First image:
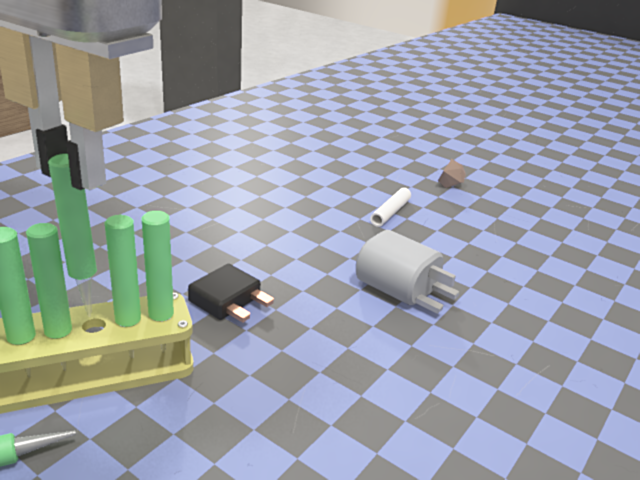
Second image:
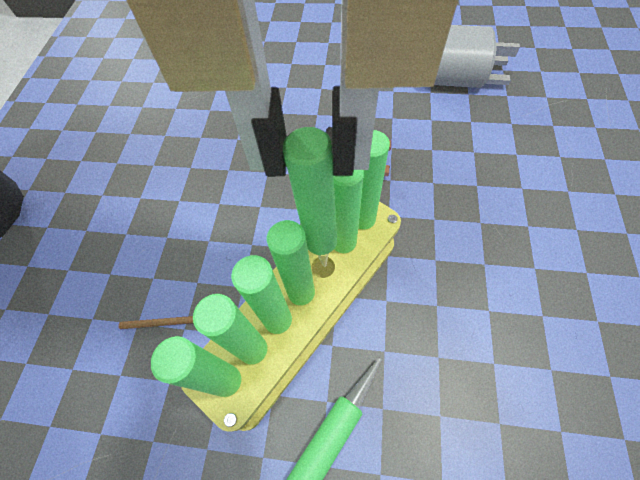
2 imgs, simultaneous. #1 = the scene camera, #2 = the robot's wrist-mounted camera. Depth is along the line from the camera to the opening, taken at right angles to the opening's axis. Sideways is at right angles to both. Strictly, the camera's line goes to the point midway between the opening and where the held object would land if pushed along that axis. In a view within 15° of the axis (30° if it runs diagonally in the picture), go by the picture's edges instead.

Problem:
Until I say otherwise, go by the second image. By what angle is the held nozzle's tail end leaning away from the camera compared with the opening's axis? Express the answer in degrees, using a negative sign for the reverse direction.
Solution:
0
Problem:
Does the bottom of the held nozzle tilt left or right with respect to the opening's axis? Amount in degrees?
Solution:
1° right
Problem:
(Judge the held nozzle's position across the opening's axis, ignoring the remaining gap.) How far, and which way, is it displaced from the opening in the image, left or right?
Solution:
1 mm right
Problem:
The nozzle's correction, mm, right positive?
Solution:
-1 mm
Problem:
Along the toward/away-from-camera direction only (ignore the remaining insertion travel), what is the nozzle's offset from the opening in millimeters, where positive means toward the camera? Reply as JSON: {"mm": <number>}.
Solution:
{"mm": 3}
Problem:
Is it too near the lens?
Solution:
Yes
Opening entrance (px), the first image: [93, 325]
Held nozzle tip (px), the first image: [89, 315]
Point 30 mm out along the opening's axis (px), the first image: [88, 279]
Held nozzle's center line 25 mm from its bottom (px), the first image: [83, 276]
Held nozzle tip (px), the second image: [324, 265]
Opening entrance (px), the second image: [323, 266]
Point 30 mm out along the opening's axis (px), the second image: [320, 241]
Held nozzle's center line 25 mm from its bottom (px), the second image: [321, 243]
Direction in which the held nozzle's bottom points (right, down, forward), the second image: [0.08, 0.45, 0.89]
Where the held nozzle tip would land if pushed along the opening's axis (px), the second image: [325, 271]
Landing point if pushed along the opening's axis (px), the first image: [91, 329]
